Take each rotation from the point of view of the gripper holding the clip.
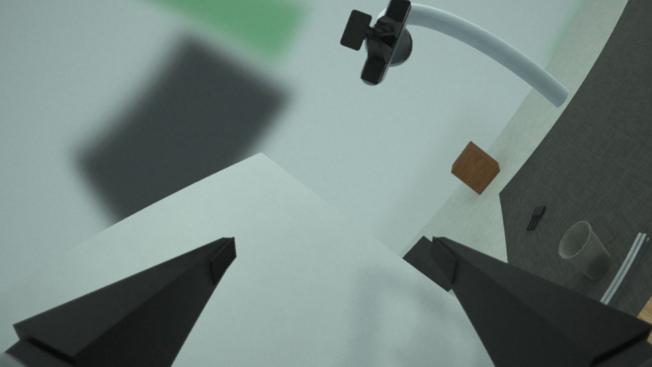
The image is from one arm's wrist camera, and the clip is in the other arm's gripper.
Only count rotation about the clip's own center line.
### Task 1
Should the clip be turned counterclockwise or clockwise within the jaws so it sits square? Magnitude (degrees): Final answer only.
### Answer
30 degrees counterclockwise
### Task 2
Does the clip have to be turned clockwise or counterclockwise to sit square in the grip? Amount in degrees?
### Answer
30 degrees counterclockwise
